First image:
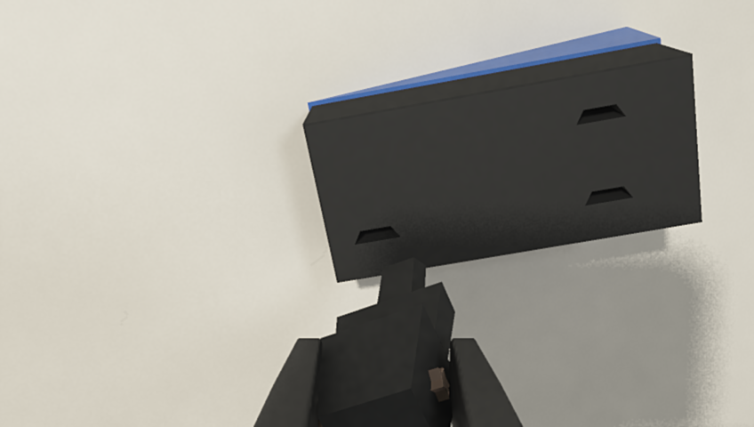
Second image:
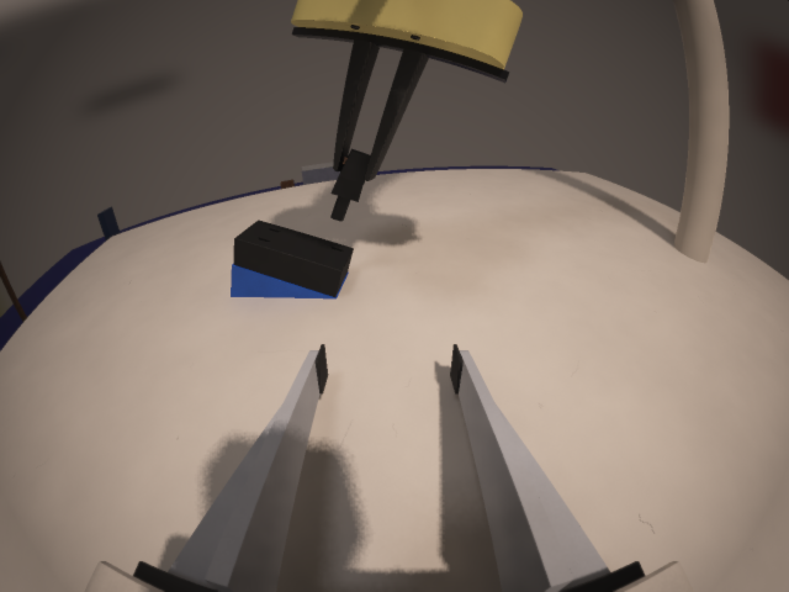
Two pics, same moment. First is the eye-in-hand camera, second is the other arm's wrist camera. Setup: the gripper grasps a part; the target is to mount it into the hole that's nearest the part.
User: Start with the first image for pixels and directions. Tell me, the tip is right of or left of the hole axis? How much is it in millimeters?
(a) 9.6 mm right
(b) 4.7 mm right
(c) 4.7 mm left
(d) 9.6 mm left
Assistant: b
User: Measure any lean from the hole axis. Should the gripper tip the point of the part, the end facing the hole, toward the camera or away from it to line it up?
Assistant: Away from it
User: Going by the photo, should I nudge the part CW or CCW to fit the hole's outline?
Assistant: Nudge it 13° CW.
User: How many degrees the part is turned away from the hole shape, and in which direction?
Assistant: 13° counterclockwise
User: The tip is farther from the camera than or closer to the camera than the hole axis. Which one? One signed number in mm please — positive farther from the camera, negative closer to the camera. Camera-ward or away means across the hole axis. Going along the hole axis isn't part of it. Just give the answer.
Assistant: -1.3
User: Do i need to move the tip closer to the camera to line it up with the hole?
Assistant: No
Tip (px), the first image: (400, 267)
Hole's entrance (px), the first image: (376, 234)
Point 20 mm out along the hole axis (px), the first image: (374, 271)
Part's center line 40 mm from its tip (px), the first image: (385, 403)
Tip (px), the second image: (336, 219)
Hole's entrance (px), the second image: (337, 249)
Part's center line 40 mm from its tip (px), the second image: (357, 163)
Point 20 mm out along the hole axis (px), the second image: (343, 223)
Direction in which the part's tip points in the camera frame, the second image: [-0.37, 0.77, 0.51]
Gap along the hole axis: 21.2 mm
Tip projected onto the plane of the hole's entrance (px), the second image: (330, 247)
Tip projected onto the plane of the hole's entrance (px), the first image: (399, 228)
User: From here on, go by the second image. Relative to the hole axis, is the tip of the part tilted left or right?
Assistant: Left
